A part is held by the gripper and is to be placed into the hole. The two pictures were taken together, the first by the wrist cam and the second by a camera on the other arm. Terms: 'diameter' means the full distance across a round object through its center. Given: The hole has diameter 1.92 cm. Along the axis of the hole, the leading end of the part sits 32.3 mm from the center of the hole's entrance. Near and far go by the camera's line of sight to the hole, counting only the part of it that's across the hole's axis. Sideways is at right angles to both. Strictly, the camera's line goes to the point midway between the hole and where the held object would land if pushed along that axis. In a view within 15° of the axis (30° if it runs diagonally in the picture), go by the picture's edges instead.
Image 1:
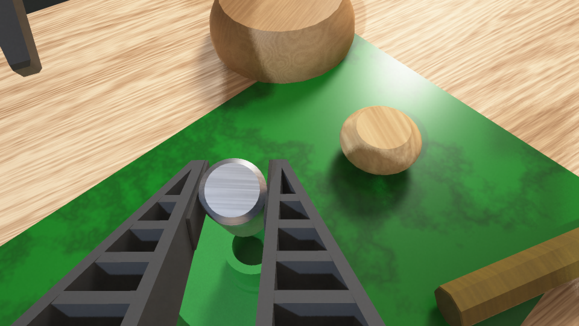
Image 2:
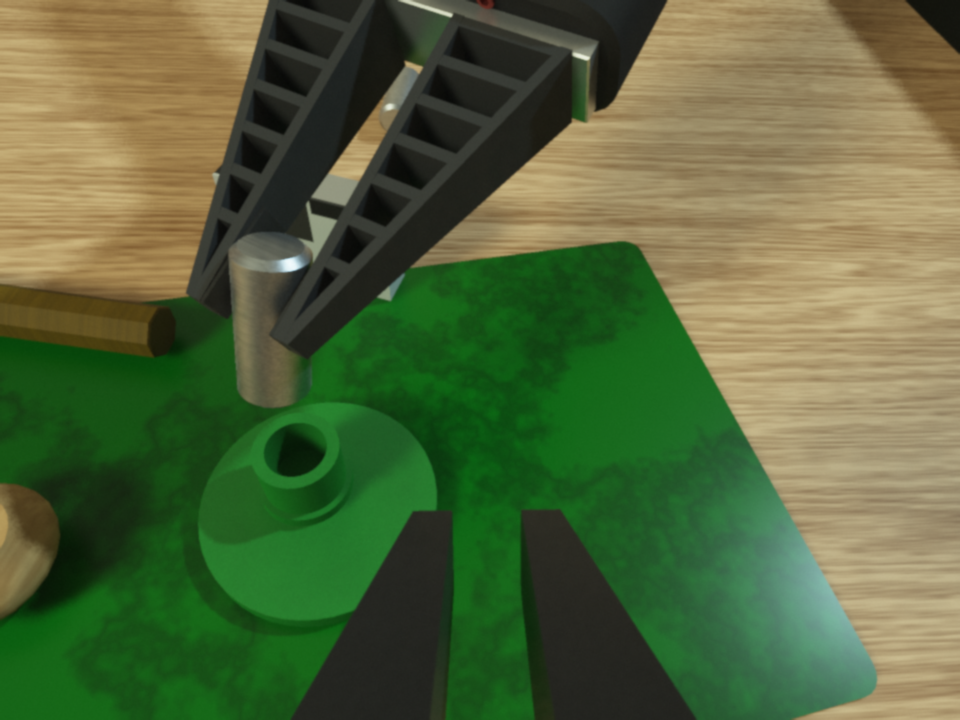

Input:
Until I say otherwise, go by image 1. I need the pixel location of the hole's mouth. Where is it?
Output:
[253, 244]
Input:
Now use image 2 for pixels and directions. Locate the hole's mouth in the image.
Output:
[295, 449]
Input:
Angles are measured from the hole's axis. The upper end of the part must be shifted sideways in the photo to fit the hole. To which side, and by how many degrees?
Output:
Left, 13°
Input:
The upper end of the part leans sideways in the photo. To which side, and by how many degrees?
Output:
Right, 13°
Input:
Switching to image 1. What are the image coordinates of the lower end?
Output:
[244, 211]
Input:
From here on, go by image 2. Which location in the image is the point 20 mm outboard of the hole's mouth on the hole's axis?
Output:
[283, 414]
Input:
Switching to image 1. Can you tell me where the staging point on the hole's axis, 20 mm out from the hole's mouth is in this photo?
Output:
[248, 225]
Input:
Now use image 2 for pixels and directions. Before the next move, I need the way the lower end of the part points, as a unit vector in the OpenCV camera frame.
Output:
[-0.16, 0.81, 0.56]
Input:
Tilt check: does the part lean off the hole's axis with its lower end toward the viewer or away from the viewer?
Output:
Toward
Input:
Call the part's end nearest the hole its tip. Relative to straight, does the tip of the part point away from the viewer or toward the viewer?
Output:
toward
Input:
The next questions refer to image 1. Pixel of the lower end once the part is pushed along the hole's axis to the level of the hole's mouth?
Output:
[253, 244]
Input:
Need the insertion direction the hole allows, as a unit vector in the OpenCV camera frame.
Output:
[0.02, 0.55, 0.83]
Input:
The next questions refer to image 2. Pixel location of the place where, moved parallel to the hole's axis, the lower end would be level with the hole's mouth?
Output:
[295, 449]
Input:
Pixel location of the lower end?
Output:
[275, 390]
